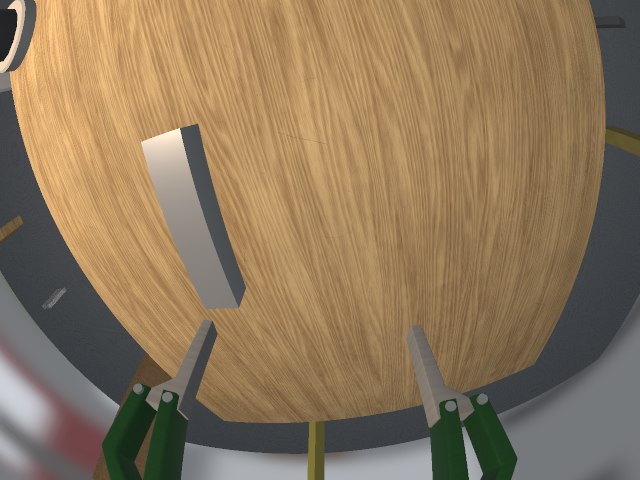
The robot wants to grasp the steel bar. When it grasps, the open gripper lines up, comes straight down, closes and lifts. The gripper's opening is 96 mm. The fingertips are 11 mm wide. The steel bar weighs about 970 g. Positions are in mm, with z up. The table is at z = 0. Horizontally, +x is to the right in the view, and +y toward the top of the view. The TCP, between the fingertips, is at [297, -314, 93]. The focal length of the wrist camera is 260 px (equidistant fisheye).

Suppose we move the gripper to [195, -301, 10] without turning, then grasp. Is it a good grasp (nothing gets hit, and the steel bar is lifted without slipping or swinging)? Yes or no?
Yes

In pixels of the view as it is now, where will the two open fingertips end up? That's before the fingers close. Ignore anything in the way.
[140, 229] and [241, 230]
